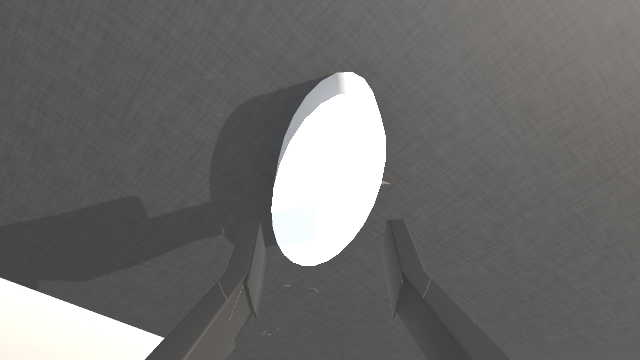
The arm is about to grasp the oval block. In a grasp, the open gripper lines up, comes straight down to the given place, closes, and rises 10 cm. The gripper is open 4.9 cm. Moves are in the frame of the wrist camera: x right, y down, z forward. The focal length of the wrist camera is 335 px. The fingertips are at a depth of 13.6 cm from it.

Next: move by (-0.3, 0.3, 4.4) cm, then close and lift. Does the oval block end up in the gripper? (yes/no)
yes

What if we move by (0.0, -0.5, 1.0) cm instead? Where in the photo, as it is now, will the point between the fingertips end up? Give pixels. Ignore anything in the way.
(323, 223)
